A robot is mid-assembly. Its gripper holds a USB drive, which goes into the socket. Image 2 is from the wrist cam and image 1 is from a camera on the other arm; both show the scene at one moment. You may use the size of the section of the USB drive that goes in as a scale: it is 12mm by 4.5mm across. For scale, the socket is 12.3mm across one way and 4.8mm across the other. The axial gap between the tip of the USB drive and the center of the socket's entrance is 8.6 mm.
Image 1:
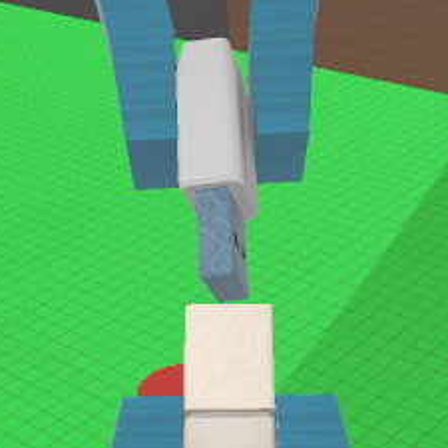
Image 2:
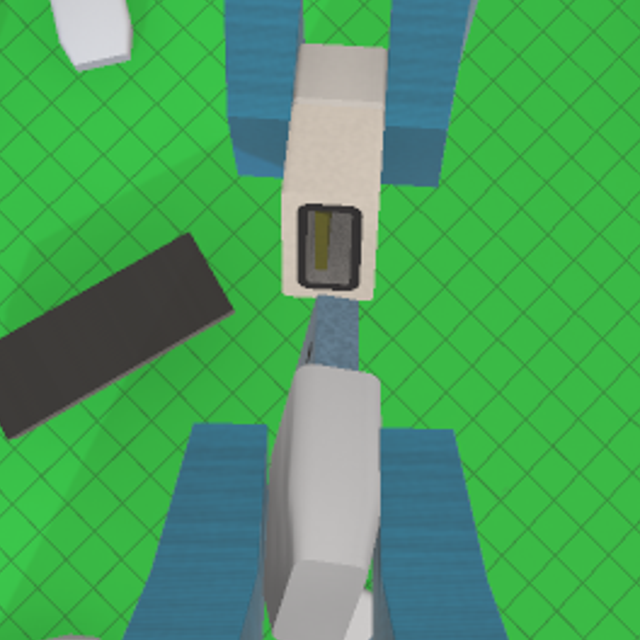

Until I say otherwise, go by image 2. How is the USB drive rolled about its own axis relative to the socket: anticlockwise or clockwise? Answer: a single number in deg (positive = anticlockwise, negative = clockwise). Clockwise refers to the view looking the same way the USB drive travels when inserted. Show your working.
Across its tip, its midline runs from (305, 332) to (347, 339)
Matched to the socket, that would run from (305, 335) to (347, 336)
So it's rolled about 11° clockwise
Answer: -11

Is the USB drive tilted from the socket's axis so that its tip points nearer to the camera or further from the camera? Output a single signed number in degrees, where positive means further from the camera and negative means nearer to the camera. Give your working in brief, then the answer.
If it were straight, the USB drive would be seen about 54° from end-on
It's seen about 44° from end-on
Its back end leans 54 - 44 = 10° nearer to the camera, so its tip points further from the camera
Answer: 10

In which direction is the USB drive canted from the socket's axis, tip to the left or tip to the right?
Left

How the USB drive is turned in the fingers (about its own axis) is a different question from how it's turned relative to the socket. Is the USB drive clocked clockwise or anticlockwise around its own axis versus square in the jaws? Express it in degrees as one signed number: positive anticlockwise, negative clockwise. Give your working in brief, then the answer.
Across its tip, its midline runs from (305, 332) to (347, 339)
Square in the fingers, that would run from (305, 335) to (347, 336)
So it's rolled about 11° clockwise
Answer: -11

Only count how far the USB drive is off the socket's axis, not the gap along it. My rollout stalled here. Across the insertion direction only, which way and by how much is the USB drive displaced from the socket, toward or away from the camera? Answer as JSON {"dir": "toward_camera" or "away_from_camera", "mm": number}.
{"dir": "away_from_camera", "mm": 4.1}

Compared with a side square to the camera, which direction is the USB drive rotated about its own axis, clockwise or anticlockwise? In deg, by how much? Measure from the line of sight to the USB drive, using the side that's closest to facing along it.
11° clockwise

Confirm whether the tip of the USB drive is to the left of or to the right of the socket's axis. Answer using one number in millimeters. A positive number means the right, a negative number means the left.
0.6
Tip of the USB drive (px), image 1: (225, 288)
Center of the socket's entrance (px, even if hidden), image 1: (228, 335)
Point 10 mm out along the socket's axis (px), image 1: (228, 264)
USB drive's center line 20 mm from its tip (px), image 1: (217, 149)
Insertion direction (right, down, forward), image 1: [0.01, 0.86, -0.52]
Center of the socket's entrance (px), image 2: (329, 248)
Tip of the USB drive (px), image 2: (326, 335)
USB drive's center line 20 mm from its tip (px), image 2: (322, 482)
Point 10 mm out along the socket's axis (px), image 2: (322, 322)
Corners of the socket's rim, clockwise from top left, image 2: (307, 210), (352, 213), (349, 284), (307, 282)
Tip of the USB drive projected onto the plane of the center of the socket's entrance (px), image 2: (331, 272)
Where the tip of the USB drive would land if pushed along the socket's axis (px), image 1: (225, 349)

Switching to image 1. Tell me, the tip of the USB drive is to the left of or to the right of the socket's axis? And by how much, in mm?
0.4 mm left
